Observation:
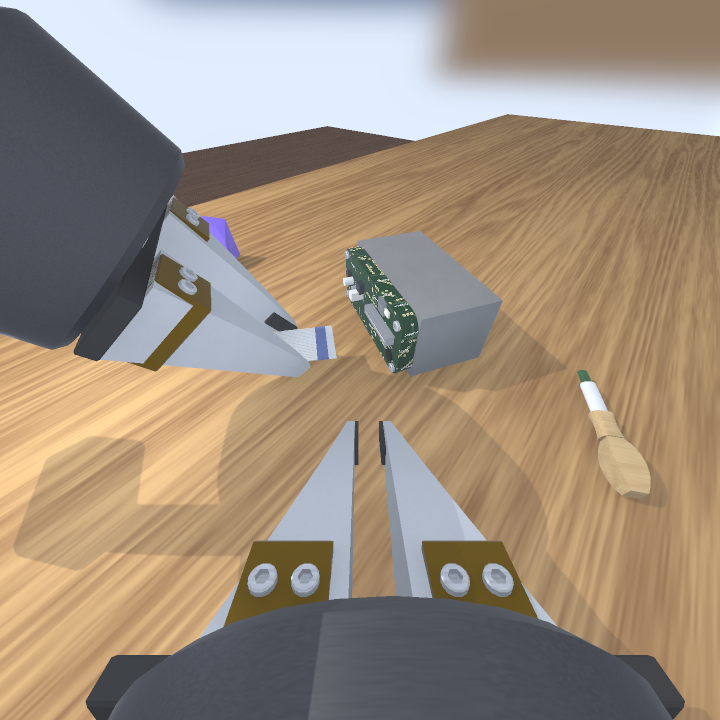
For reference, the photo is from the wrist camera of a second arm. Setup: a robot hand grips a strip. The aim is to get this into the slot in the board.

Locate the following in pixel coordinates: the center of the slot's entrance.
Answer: (374, 324)
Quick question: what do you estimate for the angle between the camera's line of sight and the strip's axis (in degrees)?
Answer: 88
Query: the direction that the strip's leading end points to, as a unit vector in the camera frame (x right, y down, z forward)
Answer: [0.99, -0.12, 0.11]
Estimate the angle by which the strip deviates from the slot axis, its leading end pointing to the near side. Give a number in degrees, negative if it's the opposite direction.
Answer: 8
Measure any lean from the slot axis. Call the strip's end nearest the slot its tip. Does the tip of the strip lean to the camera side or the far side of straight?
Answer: It leans to the camera side, by 8°.
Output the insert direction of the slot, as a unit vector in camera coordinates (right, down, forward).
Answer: [0.94, -0.24, 0.24]
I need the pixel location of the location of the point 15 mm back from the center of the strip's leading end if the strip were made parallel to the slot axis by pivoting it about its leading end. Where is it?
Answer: (307, 347)
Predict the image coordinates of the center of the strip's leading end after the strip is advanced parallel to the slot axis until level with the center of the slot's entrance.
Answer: (375, 331)
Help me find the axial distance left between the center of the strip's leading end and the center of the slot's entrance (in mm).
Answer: 25
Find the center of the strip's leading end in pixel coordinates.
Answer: (333, 340)
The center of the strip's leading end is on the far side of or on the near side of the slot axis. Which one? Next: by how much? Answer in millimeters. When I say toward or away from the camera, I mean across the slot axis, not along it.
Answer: 2 mm to the far side
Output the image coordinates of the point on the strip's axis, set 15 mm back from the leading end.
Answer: (307, 343)
